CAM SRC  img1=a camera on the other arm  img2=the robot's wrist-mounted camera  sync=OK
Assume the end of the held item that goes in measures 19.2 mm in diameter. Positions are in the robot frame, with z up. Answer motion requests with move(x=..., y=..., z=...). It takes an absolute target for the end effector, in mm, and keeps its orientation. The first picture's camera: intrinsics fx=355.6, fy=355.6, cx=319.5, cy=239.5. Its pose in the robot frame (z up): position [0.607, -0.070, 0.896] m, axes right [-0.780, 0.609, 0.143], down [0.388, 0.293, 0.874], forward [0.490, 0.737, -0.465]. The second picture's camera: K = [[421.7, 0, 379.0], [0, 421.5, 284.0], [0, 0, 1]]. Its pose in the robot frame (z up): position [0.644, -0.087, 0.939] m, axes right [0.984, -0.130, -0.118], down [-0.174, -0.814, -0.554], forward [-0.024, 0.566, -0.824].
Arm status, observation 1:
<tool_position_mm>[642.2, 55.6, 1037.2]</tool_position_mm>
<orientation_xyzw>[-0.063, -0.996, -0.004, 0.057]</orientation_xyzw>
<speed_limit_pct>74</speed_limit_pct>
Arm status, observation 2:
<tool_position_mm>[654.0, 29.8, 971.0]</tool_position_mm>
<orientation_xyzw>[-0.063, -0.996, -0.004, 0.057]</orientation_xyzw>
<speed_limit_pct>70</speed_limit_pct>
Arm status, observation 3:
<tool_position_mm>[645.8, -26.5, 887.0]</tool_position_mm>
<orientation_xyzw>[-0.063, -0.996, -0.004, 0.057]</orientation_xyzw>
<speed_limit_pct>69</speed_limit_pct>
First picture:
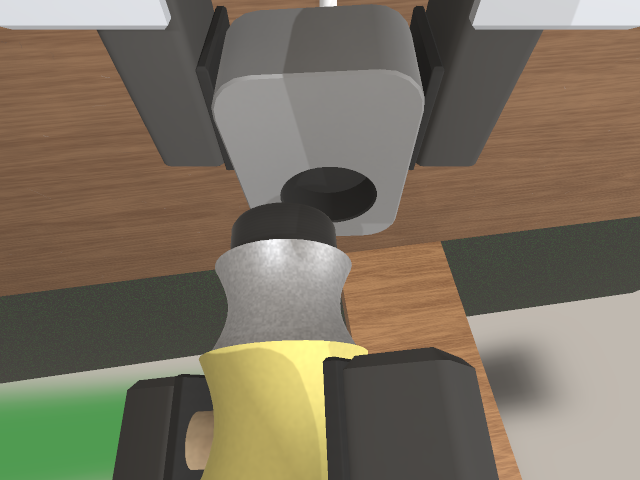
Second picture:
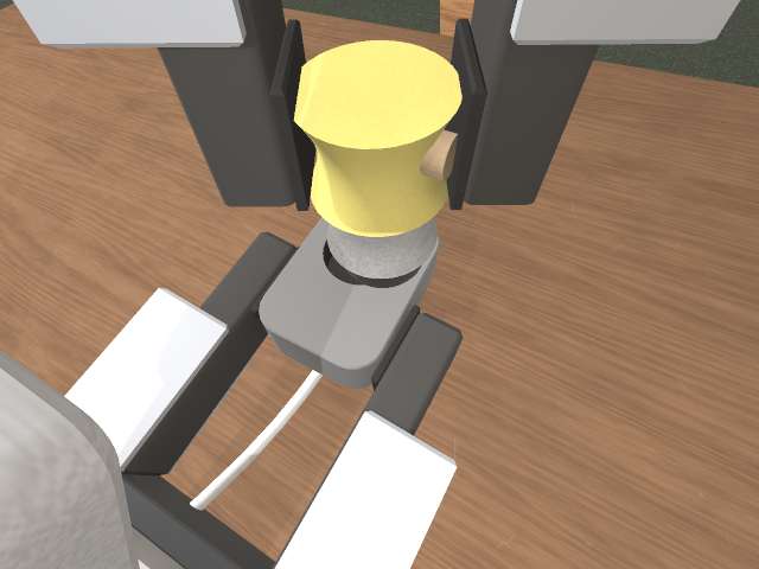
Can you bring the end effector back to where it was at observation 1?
move(x=642.2, y=55.6, z=1037.2)

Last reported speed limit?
69%
